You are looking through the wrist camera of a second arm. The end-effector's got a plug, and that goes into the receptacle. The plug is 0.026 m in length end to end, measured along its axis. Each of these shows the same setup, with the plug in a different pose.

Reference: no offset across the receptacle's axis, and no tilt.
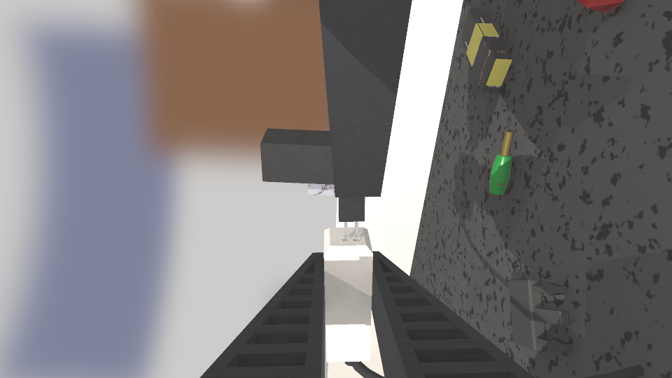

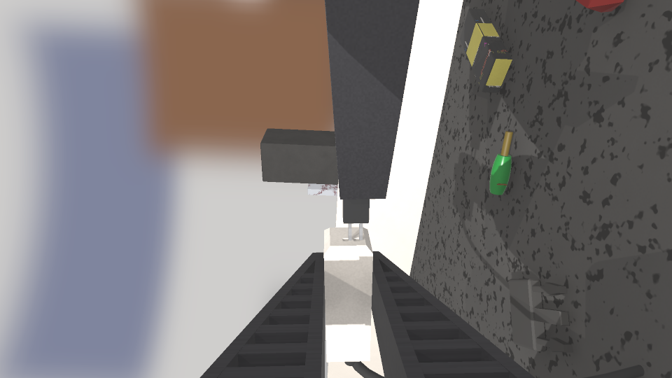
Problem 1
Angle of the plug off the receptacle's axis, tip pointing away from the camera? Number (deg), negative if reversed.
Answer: +1
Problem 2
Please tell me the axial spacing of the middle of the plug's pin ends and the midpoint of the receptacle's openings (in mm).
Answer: 0.2 mm

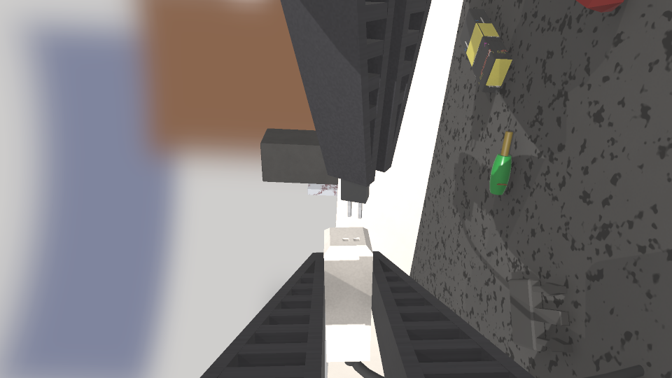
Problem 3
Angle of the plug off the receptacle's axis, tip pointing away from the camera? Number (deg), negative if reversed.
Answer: +8
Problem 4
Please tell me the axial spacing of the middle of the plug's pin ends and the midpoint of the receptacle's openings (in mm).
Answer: 6.6 mm

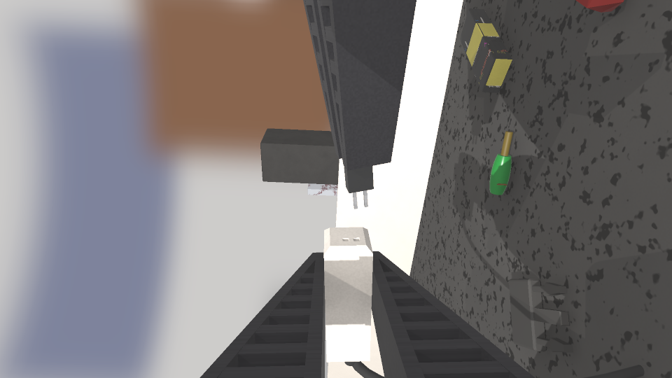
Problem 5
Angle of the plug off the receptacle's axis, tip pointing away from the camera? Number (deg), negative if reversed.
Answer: +7
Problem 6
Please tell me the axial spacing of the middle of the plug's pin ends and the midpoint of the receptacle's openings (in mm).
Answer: 9.5 mm

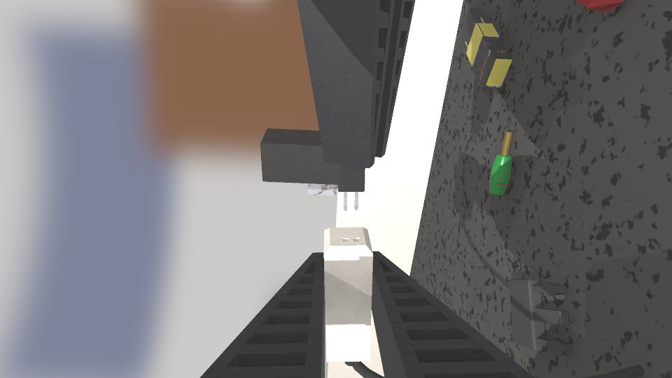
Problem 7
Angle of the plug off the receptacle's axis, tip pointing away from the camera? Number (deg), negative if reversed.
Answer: 0
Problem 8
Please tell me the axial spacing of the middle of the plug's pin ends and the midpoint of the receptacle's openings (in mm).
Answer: 10.6 mm
